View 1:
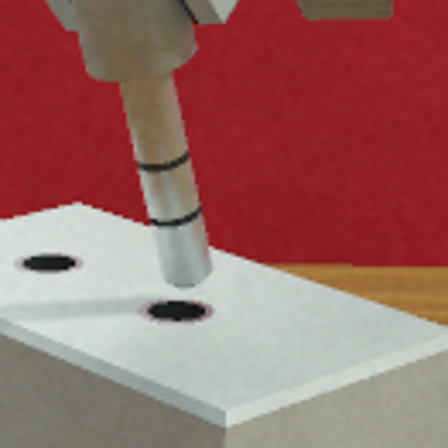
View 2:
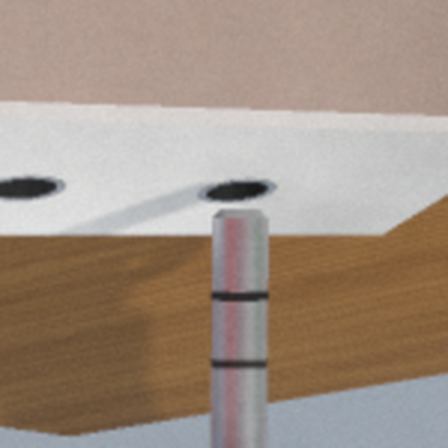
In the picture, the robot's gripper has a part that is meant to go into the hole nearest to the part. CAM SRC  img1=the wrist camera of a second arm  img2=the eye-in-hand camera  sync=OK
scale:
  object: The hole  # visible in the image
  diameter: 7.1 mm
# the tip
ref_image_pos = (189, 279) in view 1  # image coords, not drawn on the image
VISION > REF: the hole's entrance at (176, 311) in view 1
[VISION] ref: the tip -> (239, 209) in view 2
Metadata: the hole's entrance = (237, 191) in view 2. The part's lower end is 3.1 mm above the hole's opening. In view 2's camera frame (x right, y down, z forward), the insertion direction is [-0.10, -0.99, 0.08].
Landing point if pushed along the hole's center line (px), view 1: (188, 303)
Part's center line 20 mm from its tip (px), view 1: (157, 133)
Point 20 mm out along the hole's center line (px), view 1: (178, 151)

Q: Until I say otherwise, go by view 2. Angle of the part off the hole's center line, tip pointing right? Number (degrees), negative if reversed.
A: 6

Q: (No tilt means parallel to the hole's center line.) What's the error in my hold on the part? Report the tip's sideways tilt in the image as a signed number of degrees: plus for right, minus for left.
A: 6°
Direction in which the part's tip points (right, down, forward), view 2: [0.00, -0.99, -0.17]
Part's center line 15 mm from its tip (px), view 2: (239, 345)
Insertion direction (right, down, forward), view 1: [-0.02, 0.98, 0.21]
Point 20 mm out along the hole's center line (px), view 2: (254, 364)
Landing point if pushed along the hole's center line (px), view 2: (237, 182)

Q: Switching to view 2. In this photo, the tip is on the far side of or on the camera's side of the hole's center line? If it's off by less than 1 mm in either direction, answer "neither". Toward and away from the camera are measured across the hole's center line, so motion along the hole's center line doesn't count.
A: Camera's side

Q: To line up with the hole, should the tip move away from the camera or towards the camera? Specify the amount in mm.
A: 3.4 mm away

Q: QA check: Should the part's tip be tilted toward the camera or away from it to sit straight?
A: The tip should be tilted 14° away from the camera.

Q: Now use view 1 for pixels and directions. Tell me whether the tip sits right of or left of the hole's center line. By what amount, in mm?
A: 1.5 mm right

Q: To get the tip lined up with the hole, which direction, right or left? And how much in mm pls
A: 1.5 mm left
